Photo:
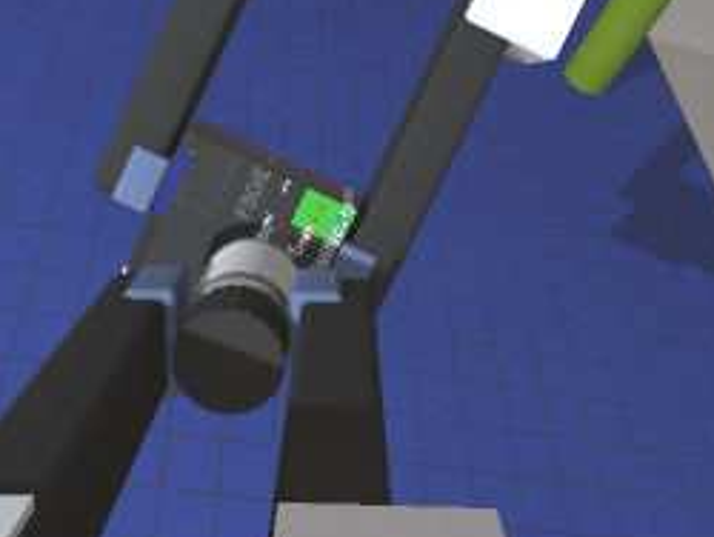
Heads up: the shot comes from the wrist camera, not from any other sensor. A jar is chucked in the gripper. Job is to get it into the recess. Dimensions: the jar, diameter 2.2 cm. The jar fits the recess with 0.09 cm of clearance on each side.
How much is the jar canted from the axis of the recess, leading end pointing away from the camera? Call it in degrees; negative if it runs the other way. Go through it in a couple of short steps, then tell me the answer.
If it were straight, the jar would be seen about 22° from end-on
It's seen about 22° from end-on
Its rear end leans 22 - 22 = 0°
Final answer: 0
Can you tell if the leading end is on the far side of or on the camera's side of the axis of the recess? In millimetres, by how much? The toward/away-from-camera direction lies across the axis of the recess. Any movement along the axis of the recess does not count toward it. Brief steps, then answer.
Leading end at (253, 280), recess at (250, 269)
Gap along the axis ≈ 9.6 mm
Pushed straight in, it lands at (258, 266)
Its miss has a component of 5.1 px towards the camera
Scale that way ≈ 3.88 px/mm
Offset = 5.1 / 3.88 = 1.3 mm
Final answer: Camera's side, 1.3 mm
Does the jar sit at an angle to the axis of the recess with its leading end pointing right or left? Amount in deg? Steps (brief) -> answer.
Leading end at (253, 280)
30 mm back along its center line: (236, 334)
If it were straight, that would be at (236, 334)
The difference has a component of 0.0 px left
At about 5.12 px/mm, that's 0.0 / 5.12 = 0.0 mm
Its rear end leans asin(0.0 / 30) = 0° that way
Final answer: 0°
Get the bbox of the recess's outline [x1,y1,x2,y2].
[202, 222, 299, 314]
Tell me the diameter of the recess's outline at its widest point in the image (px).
98 px
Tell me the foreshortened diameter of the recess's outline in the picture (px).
91 px
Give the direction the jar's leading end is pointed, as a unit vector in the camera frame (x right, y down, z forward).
[0.04, -0.22, 0.97]
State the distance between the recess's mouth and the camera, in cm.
19.7 cm
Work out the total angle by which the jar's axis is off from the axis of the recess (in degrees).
0°
